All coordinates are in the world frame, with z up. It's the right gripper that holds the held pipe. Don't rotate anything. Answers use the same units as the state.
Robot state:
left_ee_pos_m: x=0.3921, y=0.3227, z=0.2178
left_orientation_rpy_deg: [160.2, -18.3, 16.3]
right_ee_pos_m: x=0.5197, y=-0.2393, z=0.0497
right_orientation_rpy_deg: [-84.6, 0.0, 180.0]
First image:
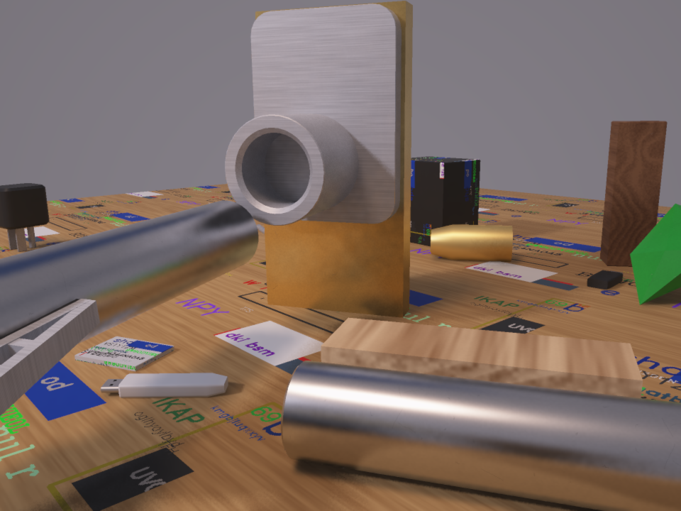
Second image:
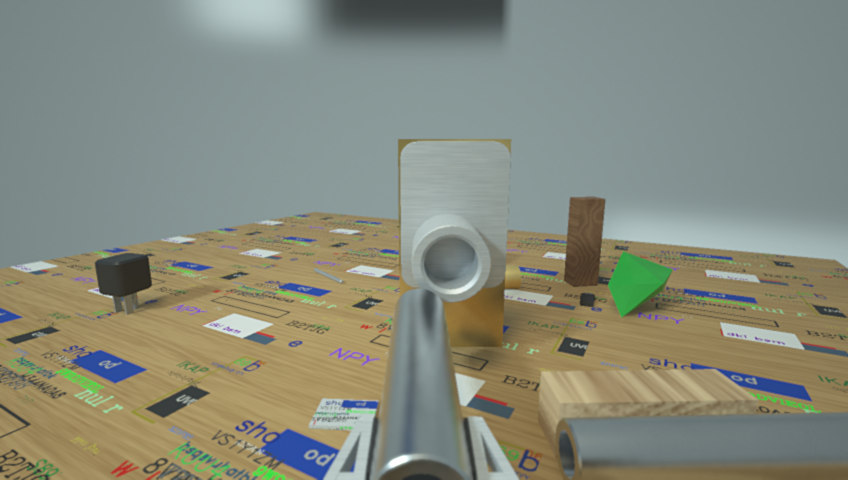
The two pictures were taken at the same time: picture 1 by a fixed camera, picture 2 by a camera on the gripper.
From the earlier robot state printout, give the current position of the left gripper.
x=0.3921, y=0.3227, z=0.2178
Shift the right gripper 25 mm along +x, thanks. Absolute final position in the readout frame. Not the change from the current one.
x=0.5447, y=-0.2393, z=0.0497
